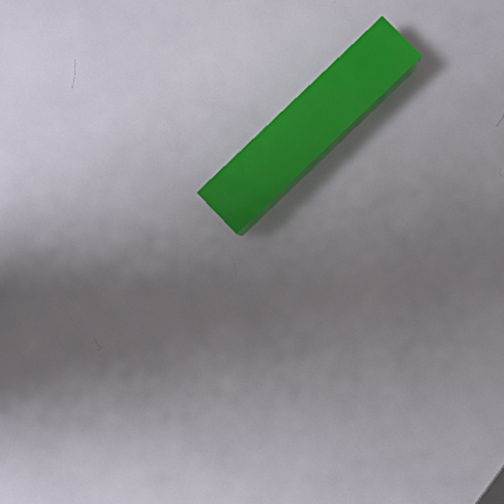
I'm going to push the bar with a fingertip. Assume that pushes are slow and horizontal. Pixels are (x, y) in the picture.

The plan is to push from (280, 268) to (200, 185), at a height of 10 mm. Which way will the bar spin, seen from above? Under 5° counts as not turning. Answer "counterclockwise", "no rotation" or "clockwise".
clockwise
